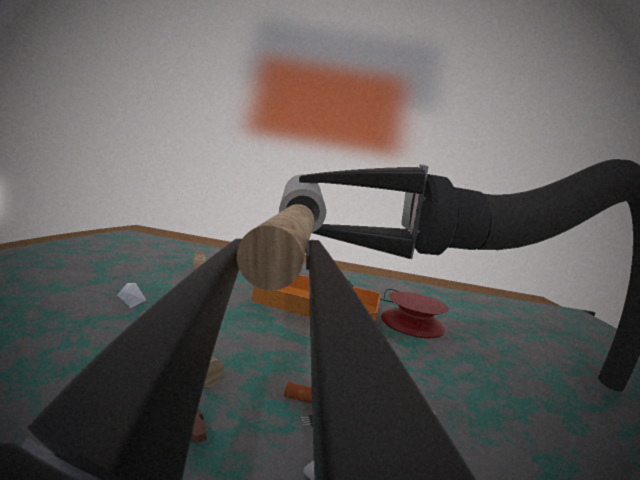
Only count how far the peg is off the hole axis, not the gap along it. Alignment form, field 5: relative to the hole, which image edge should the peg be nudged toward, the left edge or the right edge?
Right edge
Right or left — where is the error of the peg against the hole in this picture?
Left
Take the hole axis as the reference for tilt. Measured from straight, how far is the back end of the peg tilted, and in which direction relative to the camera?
11°, toward the camera
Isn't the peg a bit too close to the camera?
No
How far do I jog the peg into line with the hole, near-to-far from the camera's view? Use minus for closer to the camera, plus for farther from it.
-4.7 mm
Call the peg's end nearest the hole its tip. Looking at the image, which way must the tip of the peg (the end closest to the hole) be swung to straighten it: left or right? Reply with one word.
left
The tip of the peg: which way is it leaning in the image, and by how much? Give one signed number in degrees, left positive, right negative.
-5°
